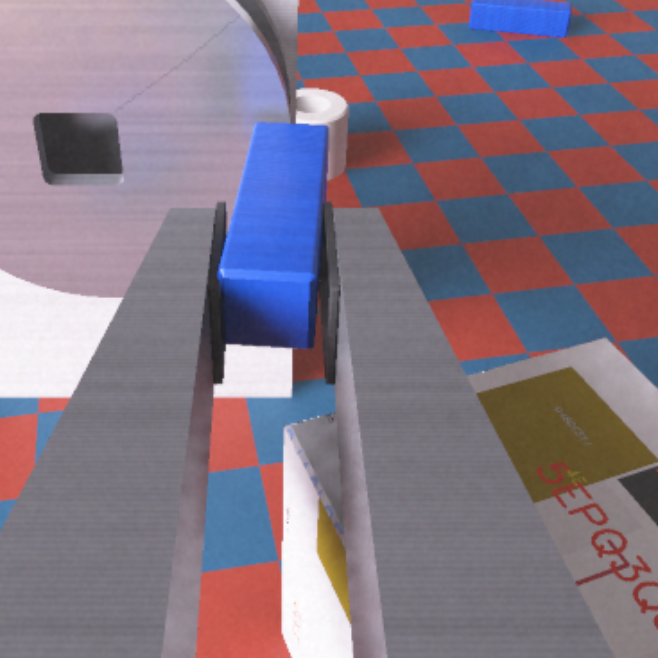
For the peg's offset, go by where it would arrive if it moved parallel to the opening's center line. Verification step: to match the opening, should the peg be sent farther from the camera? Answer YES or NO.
YES
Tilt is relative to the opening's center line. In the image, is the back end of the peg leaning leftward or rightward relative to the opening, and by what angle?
Leftward, 5°
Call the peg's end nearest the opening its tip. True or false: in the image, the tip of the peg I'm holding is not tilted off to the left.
True
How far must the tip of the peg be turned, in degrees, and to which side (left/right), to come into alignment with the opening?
5 degrees, left
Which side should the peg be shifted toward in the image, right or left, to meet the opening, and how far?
Left, 29 mm
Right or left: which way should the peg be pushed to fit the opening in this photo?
It should be pushed to the left.
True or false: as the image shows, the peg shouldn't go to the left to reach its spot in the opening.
False
